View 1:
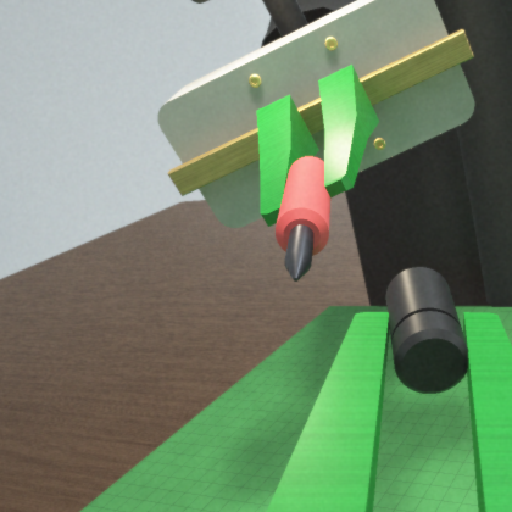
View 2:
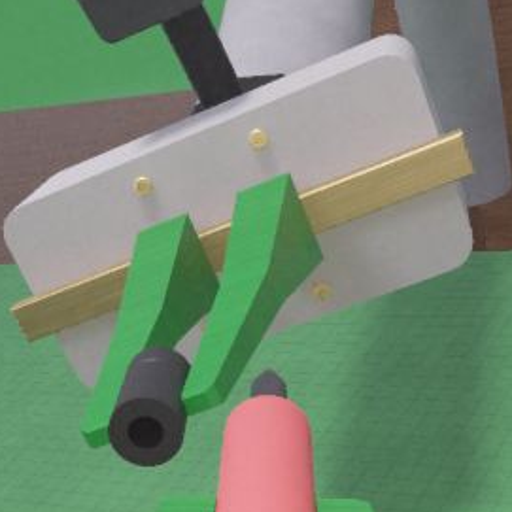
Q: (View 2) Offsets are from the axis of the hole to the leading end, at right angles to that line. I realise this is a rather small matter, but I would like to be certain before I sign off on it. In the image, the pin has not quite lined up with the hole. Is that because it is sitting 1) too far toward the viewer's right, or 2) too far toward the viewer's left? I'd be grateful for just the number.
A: 1
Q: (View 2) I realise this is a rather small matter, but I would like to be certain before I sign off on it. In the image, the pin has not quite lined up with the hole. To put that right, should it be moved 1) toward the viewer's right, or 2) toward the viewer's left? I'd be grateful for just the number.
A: 2
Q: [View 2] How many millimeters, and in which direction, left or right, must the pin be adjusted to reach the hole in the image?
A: 19 mm, left
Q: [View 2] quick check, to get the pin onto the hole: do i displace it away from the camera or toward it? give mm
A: away from the camera, 16 mm
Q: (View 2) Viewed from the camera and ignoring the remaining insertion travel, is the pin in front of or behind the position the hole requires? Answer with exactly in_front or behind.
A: in_front
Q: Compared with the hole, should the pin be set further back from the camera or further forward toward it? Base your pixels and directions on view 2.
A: Further back
